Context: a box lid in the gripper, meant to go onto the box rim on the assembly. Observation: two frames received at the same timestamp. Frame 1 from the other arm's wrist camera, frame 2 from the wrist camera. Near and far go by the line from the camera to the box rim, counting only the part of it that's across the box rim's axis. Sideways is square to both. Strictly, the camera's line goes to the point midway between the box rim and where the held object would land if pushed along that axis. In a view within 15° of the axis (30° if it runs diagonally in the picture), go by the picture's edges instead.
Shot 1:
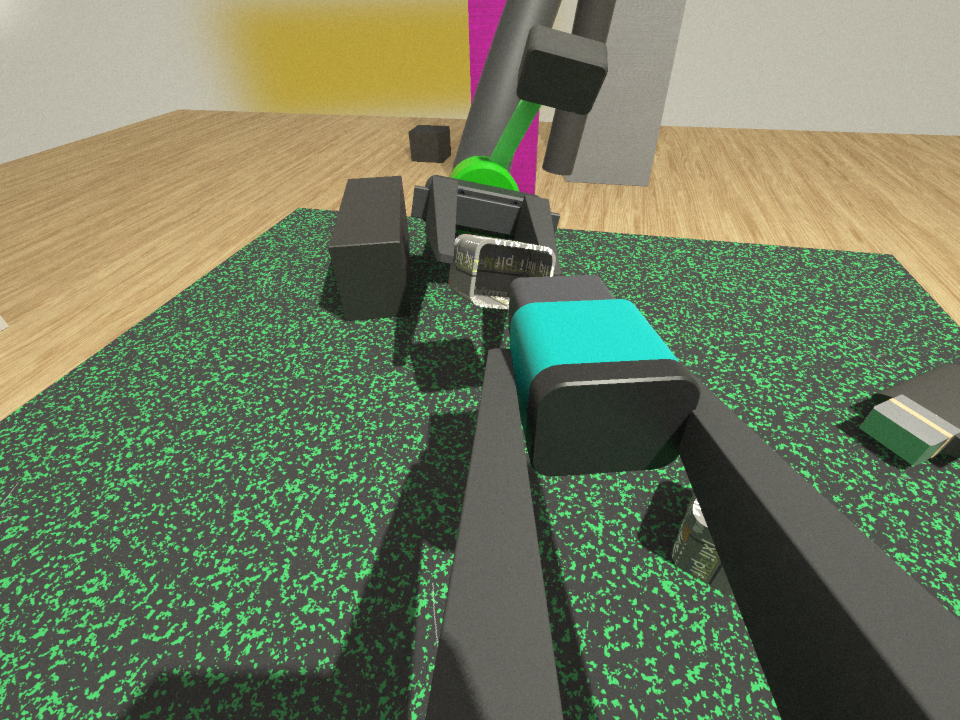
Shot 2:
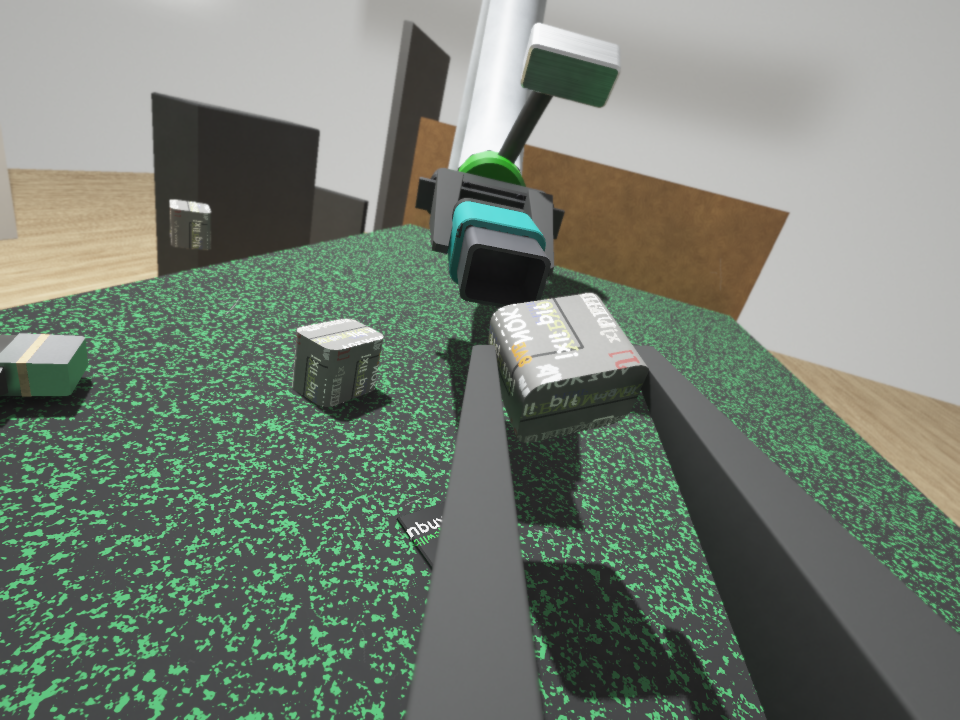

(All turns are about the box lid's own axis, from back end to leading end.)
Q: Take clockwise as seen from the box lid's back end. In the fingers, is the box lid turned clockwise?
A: yes
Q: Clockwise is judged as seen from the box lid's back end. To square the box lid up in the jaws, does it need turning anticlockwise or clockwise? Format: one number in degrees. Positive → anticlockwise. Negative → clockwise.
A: 2
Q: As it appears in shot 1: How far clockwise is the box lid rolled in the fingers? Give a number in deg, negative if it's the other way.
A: -2
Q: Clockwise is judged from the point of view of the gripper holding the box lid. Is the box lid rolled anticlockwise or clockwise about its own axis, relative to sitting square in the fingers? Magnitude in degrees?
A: 2° clockwise
